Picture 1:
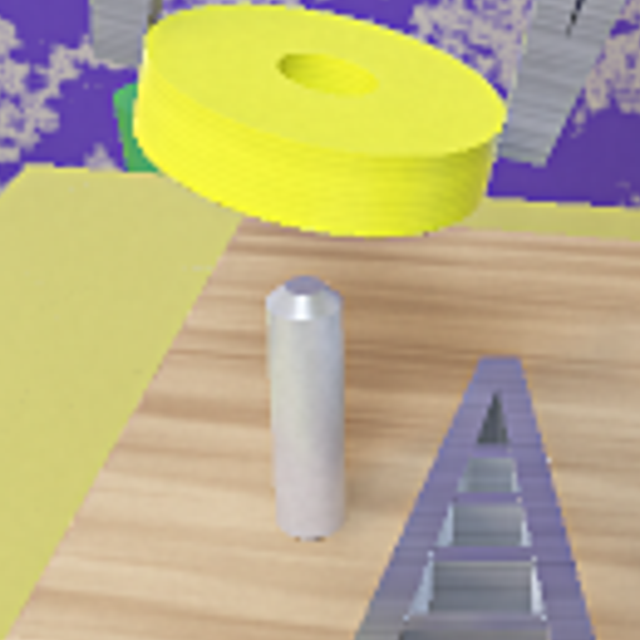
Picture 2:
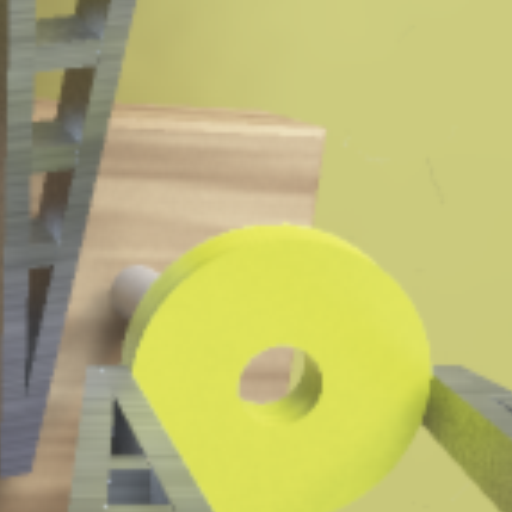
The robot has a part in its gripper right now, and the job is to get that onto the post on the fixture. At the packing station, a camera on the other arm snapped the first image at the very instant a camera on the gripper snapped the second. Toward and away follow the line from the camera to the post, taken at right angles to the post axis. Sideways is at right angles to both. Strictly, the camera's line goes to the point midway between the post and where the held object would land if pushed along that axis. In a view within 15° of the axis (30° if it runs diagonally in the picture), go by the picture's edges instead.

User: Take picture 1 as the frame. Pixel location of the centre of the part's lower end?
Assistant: (311, 153)
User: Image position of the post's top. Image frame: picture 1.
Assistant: (303, 285)
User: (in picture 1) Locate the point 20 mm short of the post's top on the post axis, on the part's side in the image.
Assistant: (296, 46)
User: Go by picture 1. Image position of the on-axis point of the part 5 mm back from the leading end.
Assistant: (323, 92)
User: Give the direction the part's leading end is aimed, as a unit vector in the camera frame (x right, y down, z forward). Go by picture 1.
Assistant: [-0.22, 0.83, 0.52]
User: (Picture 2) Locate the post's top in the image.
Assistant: (220, 343)
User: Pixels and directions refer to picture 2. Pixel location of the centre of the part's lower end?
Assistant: (263, 365)
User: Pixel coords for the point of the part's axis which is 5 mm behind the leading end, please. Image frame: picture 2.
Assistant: (276, 381)
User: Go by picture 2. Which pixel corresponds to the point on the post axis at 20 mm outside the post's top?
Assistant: (313, 398)
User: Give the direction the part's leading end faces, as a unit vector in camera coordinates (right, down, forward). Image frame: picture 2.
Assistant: [0.00, -0.32, 0.95]
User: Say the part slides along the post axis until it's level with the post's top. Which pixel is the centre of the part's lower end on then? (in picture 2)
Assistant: (211, 333)
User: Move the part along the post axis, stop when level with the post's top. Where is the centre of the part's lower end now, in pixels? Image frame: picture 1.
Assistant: (315, 292)
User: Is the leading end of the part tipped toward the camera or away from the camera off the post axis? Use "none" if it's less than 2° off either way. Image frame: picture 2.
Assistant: Away
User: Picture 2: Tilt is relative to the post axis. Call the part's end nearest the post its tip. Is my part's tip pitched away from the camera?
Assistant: Yes.
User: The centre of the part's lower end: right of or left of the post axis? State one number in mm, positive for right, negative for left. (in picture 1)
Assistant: 1
